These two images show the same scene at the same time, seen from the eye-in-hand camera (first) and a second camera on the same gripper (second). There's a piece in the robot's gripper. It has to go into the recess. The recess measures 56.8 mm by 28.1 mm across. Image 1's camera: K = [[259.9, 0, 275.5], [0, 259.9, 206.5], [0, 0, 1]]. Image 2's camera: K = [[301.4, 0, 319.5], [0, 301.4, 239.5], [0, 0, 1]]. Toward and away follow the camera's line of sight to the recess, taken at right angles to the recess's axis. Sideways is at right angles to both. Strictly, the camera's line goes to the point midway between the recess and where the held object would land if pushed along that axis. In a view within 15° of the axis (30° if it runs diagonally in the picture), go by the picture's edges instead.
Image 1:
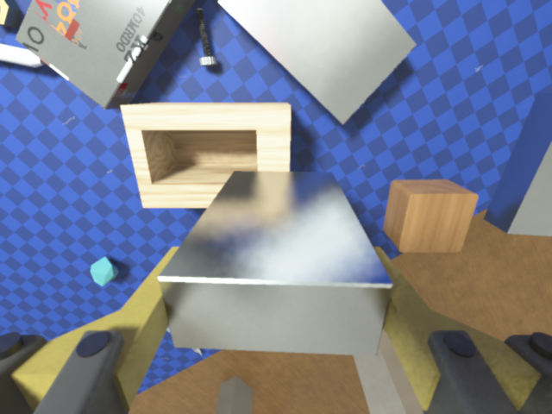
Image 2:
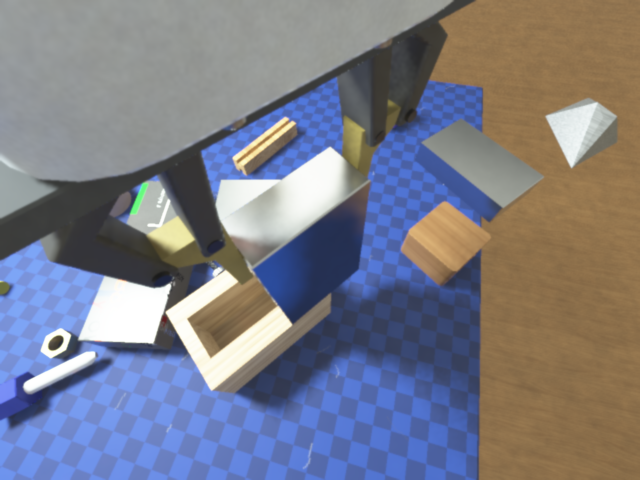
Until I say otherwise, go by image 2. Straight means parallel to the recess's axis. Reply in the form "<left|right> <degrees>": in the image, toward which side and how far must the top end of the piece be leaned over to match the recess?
right 3

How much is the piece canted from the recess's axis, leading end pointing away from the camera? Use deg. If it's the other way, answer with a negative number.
1

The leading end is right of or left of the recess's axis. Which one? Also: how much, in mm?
44 mm right

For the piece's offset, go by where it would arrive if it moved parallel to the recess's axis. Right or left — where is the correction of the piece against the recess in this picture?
Left
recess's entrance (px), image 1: x=201, y=158
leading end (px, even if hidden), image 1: x=282, y=191
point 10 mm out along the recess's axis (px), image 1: x=196, y=162
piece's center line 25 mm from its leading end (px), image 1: x=281, y=210
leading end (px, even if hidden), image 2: x=314, y=283
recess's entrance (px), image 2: x=241, y=305
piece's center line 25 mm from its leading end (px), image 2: x=311, y=267
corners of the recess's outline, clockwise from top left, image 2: x=186, y=318, x=267, y=260, x=294, y=293, x=210, y=358
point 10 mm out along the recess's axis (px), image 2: x=236, y=300
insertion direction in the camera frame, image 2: [0.03, 0.48, 0.88]
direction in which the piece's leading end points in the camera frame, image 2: [0.06, 0.45, 0.89]
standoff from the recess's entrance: 1 mm
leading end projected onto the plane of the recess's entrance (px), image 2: x=315, y=284
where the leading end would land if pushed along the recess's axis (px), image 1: x=282, y=190

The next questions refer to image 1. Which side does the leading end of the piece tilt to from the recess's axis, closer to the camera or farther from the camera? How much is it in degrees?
1 deg closer
